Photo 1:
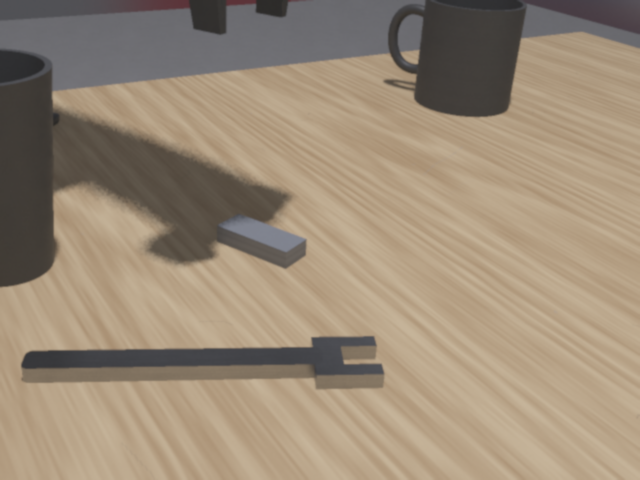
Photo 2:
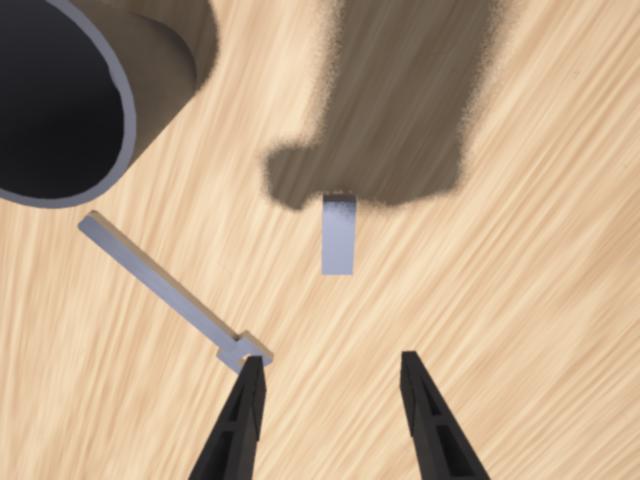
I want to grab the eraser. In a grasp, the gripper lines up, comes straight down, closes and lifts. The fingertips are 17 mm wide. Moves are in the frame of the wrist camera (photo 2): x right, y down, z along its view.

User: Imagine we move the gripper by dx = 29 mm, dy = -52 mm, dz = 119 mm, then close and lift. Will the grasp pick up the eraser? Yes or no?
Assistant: No

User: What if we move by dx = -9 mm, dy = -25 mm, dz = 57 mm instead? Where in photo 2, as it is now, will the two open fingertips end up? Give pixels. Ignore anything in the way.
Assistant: [262, 284] and [360, 281]

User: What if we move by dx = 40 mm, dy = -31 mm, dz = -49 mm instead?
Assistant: [404, 310] and [609, 303]

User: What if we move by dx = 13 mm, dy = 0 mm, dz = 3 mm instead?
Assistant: [302, 370] and [435, 366]

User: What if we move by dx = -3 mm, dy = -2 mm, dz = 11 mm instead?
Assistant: [260, 357] and [386, 354]

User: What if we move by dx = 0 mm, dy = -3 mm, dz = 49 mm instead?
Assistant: [278, 333] and [380, 330]

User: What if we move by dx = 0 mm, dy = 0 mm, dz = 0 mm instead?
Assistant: [265, 373] and [400, 369]

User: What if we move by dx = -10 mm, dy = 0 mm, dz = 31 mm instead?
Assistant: [249, 350] and [361, 346]
